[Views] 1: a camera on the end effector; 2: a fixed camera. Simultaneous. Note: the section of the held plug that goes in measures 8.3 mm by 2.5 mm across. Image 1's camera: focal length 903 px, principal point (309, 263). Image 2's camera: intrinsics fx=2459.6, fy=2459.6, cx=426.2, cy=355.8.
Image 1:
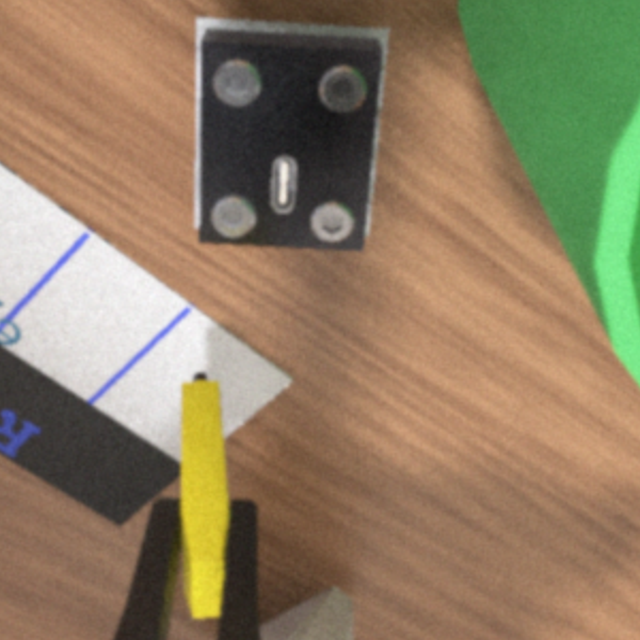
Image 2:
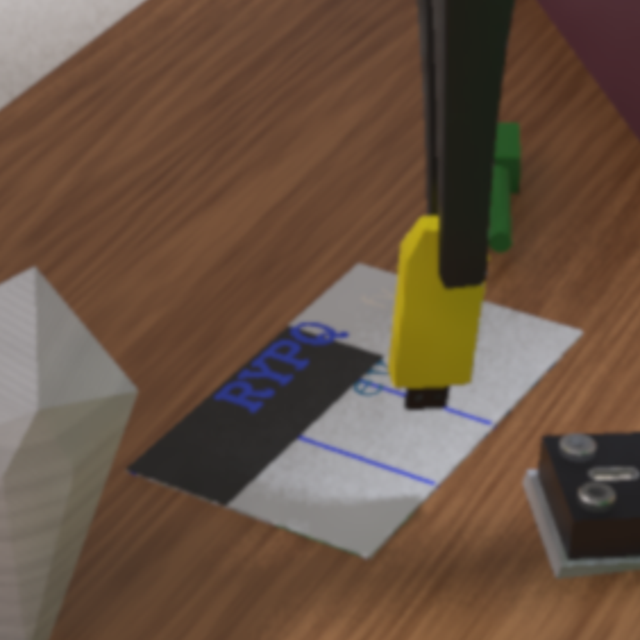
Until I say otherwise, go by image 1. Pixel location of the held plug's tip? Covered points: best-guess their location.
(200, 392)

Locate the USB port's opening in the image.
(283, 185)

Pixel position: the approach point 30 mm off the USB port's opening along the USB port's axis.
(279, 272)

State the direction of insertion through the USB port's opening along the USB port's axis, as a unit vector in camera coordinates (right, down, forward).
[-0.01, -0.44, 0.90]

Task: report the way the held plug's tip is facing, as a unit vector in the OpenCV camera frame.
[-0.13, -0.45, 0.88]

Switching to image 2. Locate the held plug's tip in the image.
(425, 406)

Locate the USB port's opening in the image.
(613, 473)

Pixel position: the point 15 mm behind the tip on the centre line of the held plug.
(433, 343)

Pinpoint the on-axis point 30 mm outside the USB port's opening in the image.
(633, 335)

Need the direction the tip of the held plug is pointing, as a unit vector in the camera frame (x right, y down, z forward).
[-0.09, 0.77, 0.64]

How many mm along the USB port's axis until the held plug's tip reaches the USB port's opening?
8 mm

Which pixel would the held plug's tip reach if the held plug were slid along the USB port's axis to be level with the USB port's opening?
(422, 443)

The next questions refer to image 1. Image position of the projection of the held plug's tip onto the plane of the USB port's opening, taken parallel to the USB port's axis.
(204, 364)

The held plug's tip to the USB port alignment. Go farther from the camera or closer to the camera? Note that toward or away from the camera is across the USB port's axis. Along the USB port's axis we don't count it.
Closer

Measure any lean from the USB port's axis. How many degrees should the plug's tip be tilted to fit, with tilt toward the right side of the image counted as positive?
7°

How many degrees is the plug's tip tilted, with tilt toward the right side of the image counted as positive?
-7°

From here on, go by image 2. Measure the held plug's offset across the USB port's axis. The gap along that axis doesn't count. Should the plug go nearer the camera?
Yes

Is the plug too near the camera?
No

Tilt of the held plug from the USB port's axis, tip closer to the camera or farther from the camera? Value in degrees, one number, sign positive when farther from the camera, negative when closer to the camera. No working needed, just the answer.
7

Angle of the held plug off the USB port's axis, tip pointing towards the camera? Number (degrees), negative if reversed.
-7
